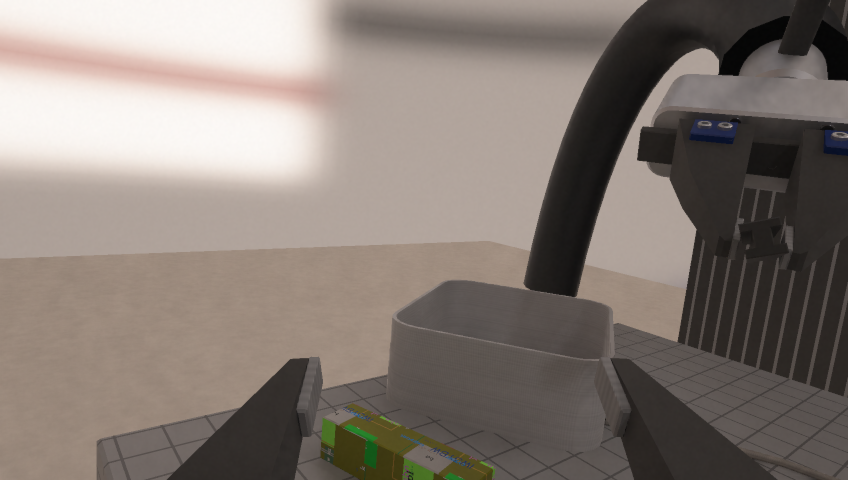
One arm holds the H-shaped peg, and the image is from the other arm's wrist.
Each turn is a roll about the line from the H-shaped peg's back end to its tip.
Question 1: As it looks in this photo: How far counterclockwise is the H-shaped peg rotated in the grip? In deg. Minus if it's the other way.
23
